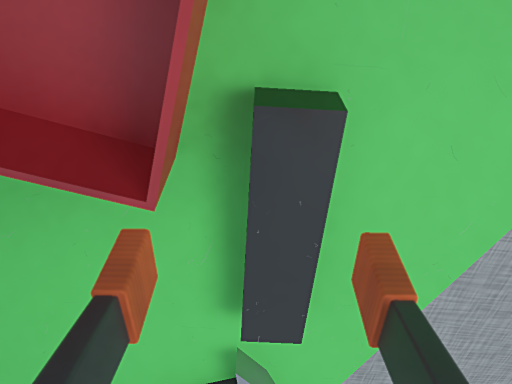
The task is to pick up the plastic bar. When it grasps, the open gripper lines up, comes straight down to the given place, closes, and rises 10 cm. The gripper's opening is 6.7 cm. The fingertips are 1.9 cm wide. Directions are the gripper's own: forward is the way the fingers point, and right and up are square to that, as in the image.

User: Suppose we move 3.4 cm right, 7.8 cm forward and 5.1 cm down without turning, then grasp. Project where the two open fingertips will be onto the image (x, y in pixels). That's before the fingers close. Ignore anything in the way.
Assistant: (255, 228) and (371, 230)

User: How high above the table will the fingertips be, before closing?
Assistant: 1.0 cm

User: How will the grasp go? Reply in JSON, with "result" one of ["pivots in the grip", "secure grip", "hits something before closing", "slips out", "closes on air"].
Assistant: {"result": "hits something before closing"}

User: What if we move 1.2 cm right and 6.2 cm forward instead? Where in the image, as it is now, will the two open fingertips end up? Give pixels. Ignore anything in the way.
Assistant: (209, 164) and (352, 166)

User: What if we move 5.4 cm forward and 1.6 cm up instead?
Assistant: (178, 139) and (334, 142)
